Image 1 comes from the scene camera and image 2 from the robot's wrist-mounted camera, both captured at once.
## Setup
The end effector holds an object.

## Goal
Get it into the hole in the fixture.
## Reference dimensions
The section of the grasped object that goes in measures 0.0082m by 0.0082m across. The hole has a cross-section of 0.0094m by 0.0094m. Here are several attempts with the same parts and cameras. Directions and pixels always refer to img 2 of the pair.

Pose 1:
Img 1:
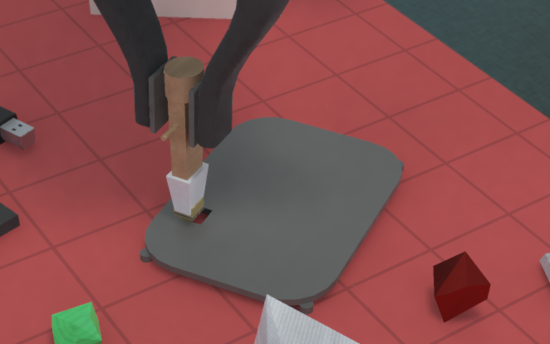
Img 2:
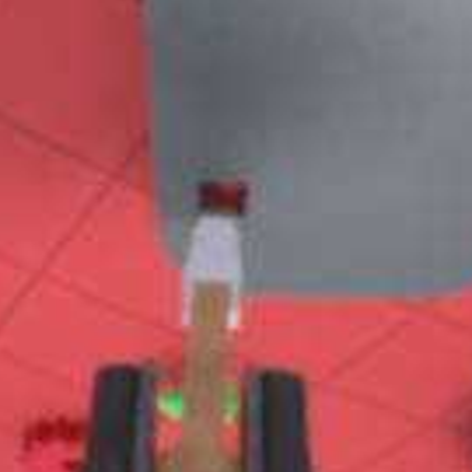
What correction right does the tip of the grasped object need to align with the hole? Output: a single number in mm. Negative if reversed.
1
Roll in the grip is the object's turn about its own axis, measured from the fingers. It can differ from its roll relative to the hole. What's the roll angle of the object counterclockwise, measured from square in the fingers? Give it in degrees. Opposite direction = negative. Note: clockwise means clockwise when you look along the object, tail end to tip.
-0.1
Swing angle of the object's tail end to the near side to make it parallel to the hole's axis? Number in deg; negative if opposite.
-1.8
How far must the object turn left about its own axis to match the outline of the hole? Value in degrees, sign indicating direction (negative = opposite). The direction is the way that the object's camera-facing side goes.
1.9
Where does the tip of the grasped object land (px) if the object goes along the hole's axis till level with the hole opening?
(218, 212)

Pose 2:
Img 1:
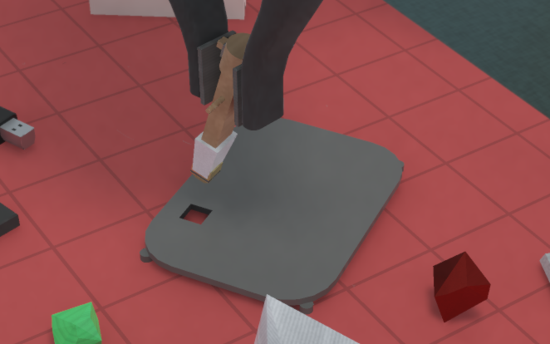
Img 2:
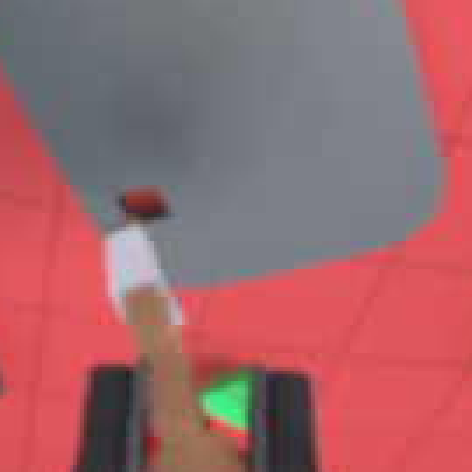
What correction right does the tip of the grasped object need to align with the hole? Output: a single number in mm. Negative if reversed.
3
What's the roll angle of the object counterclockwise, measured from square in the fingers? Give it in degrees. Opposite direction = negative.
17.0
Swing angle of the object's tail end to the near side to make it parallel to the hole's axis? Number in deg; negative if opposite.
-7.7
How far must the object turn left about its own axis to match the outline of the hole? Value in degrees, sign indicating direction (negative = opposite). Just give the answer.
4.8
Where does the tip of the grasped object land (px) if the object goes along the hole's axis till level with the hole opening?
(130, 184)

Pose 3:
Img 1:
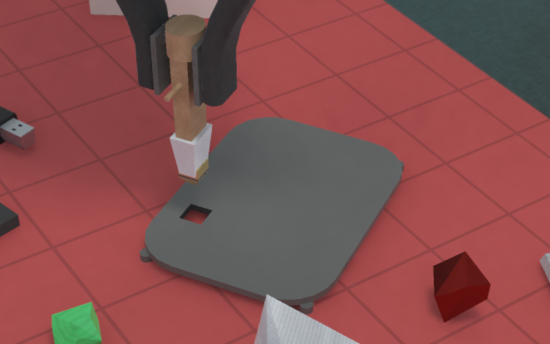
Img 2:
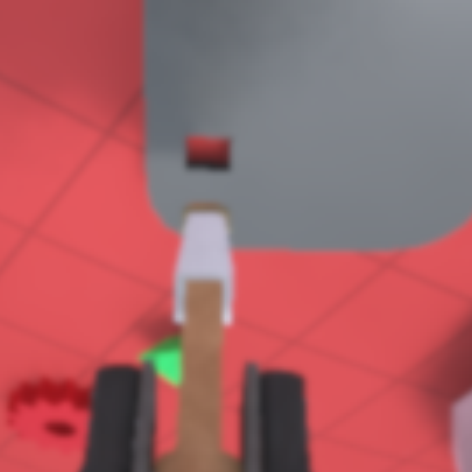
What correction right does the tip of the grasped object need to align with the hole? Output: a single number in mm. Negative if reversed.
0
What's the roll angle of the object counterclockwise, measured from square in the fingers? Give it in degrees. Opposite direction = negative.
0.0
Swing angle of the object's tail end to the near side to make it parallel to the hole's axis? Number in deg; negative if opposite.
0.0
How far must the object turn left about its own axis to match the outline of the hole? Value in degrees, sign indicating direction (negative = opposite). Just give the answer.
0.0
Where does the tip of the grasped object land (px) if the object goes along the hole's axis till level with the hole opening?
(208, 154)

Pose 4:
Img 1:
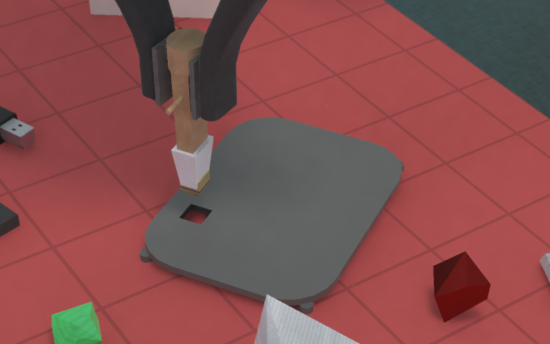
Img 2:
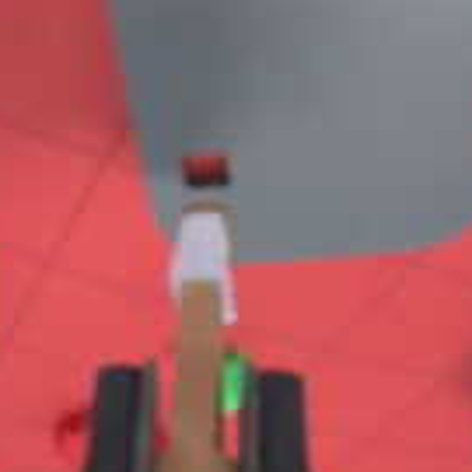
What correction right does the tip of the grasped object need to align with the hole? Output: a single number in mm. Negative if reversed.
0
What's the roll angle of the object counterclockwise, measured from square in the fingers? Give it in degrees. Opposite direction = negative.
7.6
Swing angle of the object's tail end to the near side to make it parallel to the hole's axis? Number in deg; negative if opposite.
0.0
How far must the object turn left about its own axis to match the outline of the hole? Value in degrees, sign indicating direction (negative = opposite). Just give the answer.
0.0
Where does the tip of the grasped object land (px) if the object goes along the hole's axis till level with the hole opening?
(207, 171)

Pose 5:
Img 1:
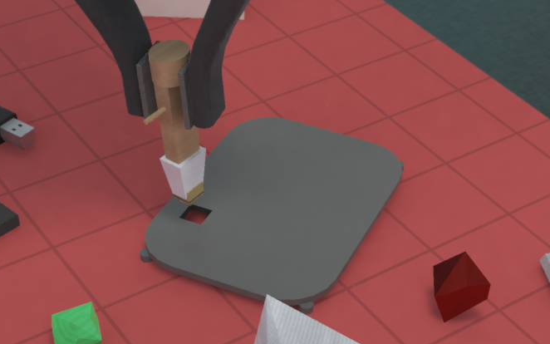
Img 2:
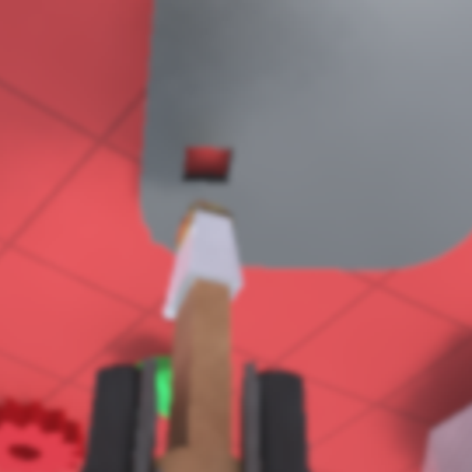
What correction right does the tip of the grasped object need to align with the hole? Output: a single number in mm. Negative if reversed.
1
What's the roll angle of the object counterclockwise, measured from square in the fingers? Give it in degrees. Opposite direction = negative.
-17.8
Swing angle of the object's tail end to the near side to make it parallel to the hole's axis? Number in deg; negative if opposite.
1.8
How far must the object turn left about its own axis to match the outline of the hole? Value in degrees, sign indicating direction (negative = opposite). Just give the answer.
13.6
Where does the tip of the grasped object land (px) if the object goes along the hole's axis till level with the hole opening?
(204, 179)
